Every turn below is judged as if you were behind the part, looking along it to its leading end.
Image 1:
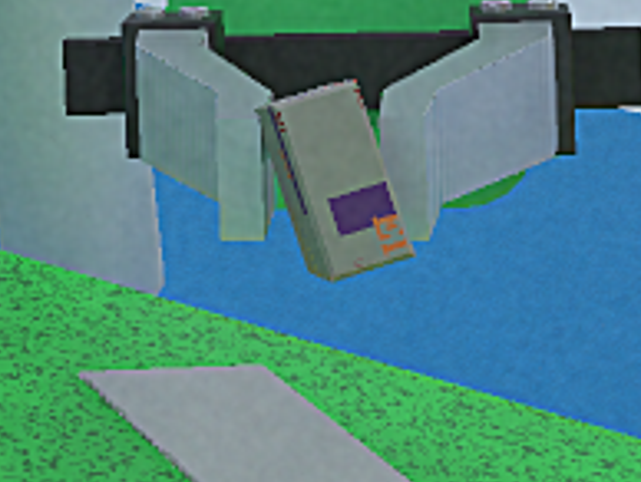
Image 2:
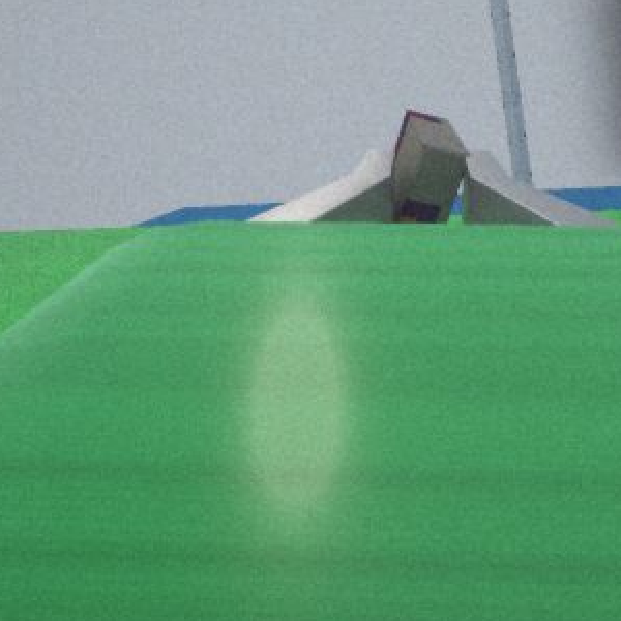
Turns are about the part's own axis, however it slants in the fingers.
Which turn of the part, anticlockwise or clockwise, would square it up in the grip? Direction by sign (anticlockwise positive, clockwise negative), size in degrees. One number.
+17
